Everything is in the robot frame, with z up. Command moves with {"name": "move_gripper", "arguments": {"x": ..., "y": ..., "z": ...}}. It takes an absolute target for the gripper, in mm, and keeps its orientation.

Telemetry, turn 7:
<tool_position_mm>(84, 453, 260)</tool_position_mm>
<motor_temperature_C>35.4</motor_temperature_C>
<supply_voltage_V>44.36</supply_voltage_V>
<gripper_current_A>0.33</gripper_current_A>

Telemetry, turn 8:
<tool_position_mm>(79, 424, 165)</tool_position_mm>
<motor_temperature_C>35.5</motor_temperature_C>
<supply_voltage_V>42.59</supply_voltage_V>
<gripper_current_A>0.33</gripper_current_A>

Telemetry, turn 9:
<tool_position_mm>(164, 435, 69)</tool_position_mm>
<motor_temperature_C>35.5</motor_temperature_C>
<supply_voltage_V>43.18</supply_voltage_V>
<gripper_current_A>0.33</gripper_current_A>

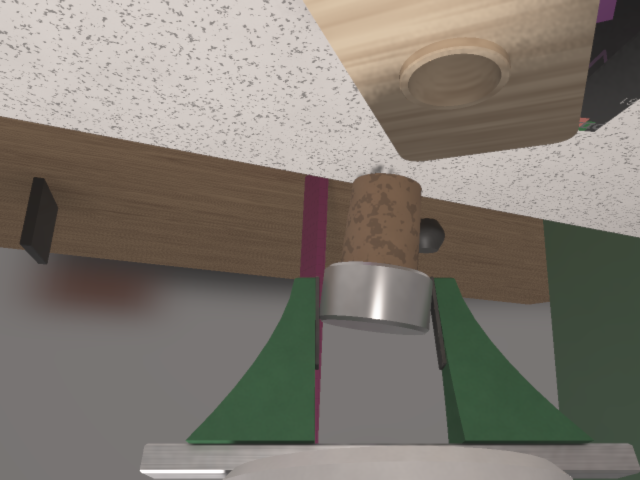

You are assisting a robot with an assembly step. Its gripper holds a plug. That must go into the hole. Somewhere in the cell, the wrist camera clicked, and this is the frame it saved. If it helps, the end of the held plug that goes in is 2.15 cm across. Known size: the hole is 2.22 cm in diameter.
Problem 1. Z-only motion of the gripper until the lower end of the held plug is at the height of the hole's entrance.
{"name": "move_gripper", "arguments": {"x": 164, "y": 435, "z": 52}}
